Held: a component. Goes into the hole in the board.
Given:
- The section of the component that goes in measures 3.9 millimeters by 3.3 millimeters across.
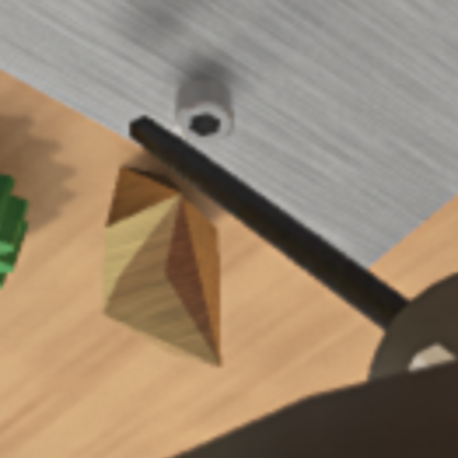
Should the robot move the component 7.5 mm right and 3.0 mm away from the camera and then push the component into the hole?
Not yet. Tilt the component's back end 19° left and 22° away from the camera, pivoting on its leading end. Then make that move, and push it straight in.
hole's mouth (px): [205, 124]
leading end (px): [142, 128]
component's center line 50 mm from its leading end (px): [309, 250]
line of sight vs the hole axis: 38°
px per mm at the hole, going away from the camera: 5.8
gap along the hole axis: 4.7 mm
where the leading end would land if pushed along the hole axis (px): [142, 106]
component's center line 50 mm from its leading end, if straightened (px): [138, 419]
